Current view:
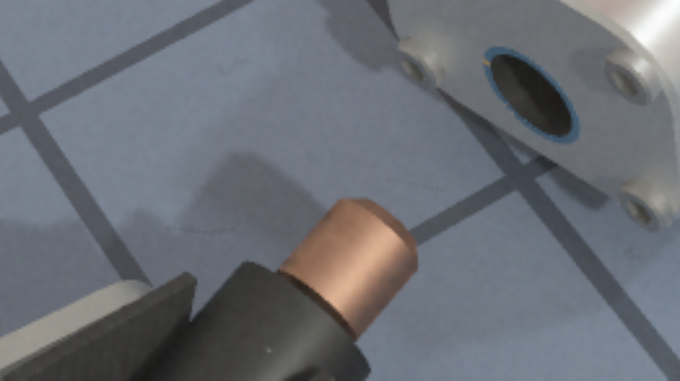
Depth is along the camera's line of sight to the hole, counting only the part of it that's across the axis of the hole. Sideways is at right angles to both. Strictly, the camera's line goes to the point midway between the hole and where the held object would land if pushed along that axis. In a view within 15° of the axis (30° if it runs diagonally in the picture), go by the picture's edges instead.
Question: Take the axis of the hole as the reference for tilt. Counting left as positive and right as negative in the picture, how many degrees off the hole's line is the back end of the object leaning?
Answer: -4°

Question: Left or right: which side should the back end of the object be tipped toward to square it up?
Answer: Left

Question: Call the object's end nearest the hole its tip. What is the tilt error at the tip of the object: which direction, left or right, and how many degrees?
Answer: Left, 4°

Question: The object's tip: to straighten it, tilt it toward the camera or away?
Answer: Away, by 7°.

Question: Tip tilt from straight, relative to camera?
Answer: 7° toward the camera.

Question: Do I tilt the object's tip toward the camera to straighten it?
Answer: No.

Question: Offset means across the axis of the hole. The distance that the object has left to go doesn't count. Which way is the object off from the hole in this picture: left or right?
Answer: left
